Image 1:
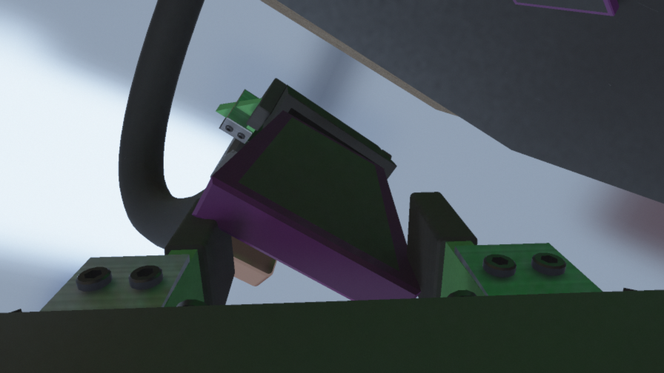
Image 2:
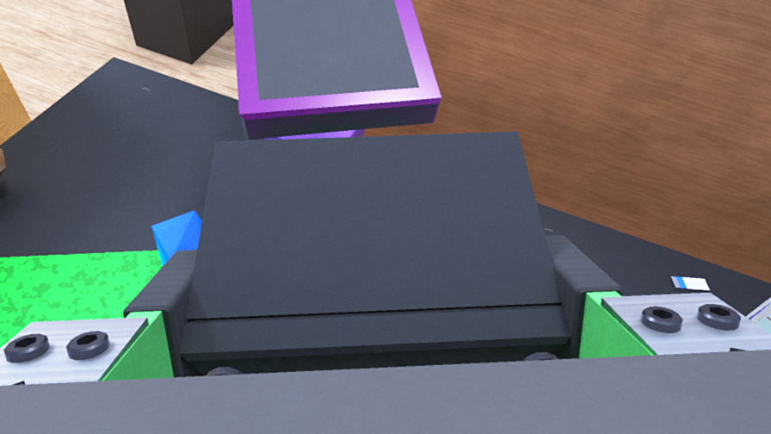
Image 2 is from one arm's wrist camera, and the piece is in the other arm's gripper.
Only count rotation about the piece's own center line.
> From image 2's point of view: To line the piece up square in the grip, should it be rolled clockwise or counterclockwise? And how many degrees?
clockwise, 31.0°

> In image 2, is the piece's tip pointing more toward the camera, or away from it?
toward
